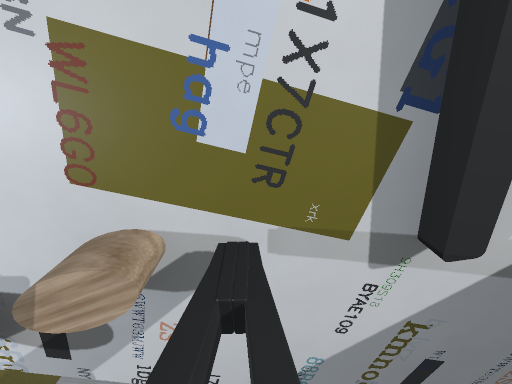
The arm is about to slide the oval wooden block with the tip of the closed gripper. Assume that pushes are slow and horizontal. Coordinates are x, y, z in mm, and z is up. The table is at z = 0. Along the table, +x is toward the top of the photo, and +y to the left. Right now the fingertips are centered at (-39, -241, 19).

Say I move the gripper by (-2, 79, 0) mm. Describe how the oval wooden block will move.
It slides, and turns counterclockwise by about 15° (seen from above).
